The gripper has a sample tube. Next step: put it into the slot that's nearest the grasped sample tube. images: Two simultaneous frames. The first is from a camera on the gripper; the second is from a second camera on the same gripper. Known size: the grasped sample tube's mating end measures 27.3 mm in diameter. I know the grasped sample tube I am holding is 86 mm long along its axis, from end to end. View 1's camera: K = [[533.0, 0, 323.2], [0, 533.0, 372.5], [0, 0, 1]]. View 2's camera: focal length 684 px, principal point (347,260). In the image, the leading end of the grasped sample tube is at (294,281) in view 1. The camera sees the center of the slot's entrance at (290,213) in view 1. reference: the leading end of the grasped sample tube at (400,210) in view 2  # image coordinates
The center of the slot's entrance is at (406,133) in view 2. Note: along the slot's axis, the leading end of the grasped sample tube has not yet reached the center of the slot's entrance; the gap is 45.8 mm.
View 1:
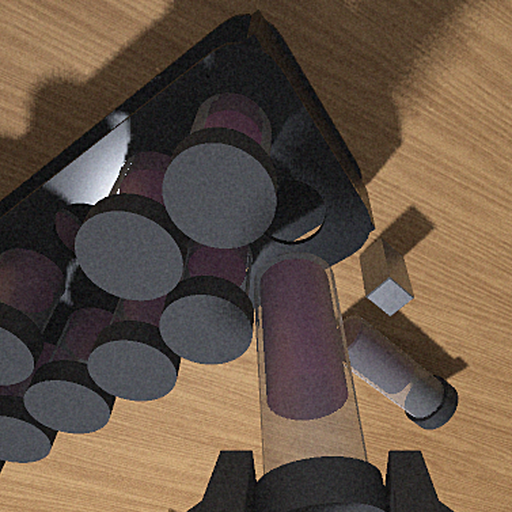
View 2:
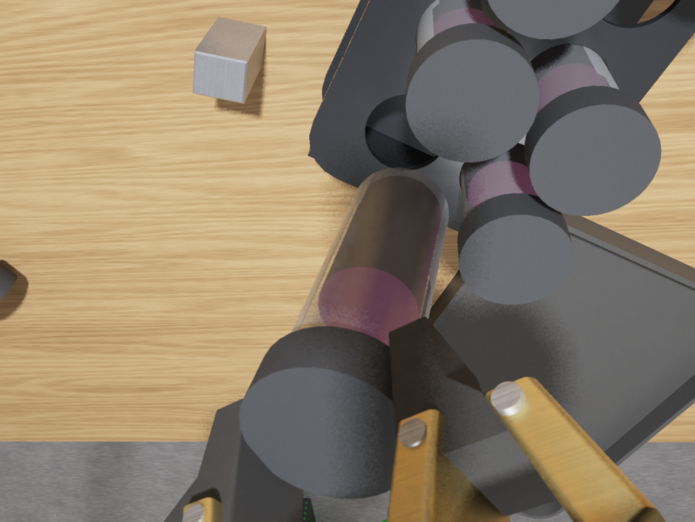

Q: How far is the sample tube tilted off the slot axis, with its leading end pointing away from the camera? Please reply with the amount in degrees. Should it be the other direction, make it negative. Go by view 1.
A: -8.0
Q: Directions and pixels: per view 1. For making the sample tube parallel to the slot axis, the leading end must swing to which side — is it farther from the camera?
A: yes
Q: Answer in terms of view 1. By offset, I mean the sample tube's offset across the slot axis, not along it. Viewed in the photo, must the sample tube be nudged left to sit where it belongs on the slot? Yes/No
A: Yes
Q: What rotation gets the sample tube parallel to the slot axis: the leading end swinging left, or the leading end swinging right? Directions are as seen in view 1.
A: right
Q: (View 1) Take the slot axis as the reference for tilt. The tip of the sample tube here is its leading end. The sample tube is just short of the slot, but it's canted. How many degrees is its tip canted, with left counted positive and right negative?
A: +4.5°
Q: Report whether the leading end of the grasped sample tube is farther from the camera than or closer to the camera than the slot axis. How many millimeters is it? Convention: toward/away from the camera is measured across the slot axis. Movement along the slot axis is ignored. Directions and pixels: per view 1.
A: 0.0 mm
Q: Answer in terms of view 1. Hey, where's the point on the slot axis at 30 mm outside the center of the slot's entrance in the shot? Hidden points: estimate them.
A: (290,255)
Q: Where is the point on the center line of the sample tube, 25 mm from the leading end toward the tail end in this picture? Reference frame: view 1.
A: (300,337)
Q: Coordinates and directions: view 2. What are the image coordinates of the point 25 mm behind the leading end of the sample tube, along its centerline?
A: (385,257)
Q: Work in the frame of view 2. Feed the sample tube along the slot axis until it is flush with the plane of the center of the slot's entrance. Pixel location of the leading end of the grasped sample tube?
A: (403,135)
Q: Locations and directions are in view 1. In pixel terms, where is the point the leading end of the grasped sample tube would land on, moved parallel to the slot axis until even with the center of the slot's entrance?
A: (293,214)
